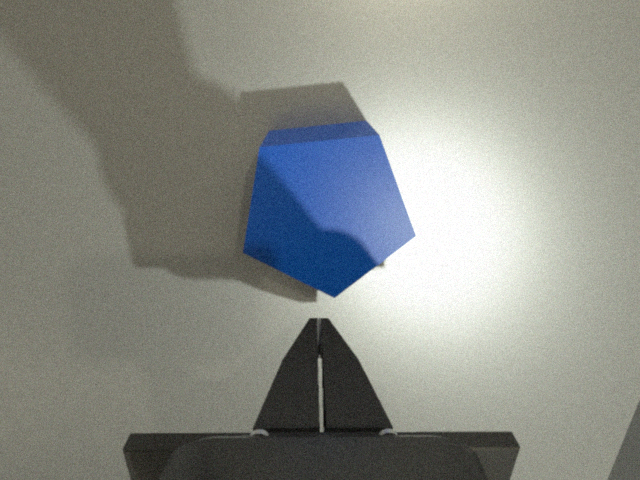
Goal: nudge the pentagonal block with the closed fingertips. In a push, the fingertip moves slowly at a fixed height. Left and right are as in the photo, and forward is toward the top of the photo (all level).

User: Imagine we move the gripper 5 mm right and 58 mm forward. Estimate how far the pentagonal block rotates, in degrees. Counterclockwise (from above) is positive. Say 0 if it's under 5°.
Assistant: 19

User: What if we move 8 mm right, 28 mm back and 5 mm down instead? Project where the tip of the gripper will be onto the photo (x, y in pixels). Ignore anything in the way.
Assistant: (334, 365)

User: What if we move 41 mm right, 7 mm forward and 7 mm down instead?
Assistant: (410, 301)
